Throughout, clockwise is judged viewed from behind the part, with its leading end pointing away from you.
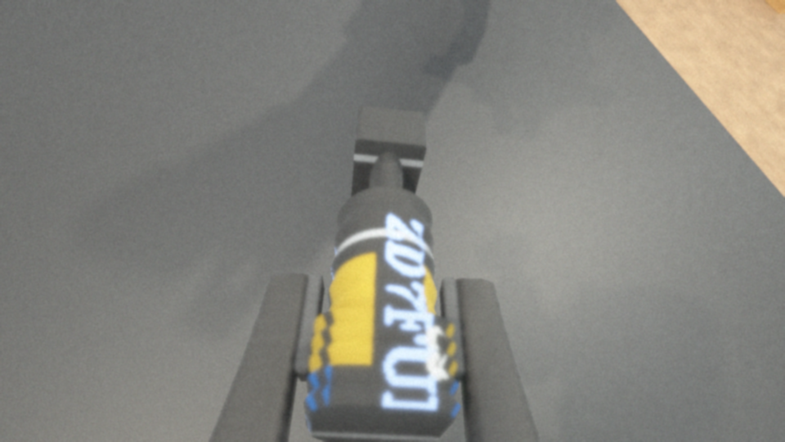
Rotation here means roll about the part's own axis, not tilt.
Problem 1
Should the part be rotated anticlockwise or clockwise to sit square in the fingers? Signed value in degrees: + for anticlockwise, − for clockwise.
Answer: 5
